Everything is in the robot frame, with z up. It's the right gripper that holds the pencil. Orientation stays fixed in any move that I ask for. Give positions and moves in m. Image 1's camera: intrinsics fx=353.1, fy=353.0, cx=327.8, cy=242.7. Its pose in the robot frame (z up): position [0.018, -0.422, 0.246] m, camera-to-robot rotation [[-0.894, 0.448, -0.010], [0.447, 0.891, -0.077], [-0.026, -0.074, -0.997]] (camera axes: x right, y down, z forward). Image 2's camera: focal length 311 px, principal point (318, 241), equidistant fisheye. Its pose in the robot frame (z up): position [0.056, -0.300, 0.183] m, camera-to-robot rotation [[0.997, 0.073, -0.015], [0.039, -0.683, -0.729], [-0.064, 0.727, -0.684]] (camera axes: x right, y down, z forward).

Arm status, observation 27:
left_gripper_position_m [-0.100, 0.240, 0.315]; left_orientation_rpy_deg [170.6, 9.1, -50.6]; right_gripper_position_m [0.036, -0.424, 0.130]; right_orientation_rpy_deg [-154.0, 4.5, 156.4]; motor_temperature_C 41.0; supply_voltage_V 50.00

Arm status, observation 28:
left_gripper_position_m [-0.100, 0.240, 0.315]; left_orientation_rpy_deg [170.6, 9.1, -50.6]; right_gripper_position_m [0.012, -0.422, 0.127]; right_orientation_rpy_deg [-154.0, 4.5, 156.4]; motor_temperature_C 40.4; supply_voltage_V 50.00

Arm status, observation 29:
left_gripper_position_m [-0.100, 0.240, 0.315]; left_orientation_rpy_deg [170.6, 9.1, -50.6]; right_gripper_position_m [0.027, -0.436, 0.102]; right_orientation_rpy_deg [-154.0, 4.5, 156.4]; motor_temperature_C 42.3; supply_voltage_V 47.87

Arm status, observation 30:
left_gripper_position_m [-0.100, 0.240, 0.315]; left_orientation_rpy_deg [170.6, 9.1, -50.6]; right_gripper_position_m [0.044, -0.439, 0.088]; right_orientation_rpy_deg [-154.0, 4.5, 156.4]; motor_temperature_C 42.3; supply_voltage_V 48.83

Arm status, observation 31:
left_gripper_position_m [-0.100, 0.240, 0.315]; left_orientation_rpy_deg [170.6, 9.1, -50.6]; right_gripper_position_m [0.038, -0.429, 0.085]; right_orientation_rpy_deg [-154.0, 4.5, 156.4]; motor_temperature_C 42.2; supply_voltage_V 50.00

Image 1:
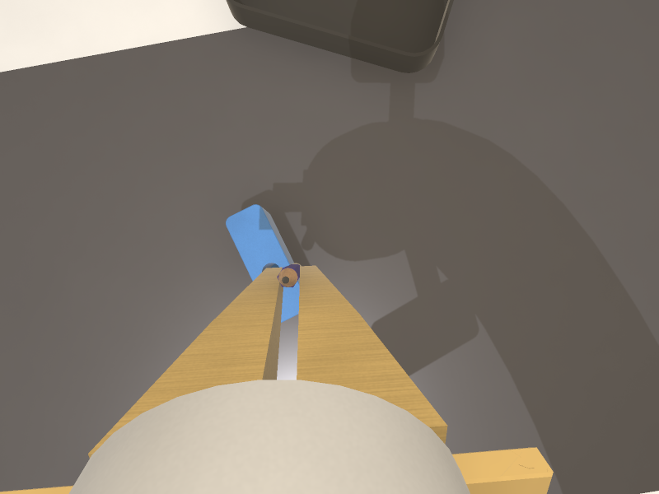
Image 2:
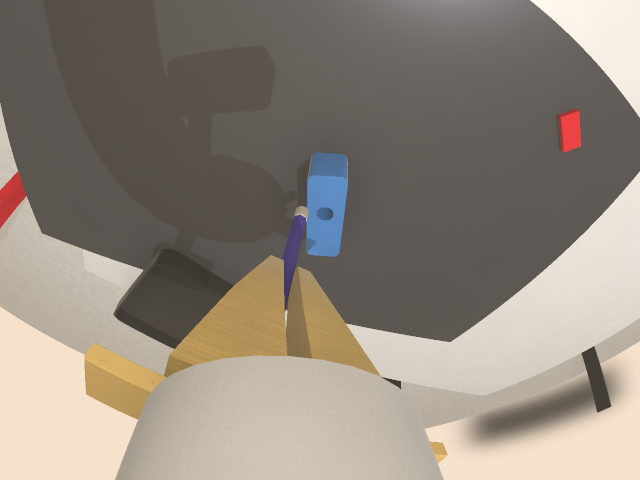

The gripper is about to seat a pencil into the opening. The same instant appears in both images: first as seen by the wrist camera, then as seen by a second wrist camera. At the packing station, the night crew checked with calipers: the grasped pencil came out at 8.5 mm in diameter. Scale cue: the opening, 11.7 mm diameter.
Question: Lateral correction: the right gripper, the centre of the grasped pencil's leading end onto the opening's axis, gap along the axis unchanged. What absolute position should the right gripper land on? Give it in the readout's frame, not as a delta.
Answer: [0.053, -0.435, 0.085]

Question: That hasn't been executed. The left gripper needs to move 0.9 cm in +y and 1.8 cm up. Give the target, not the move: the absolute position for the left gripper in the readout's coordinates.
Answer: [-0.100, 0.249, 0.333]
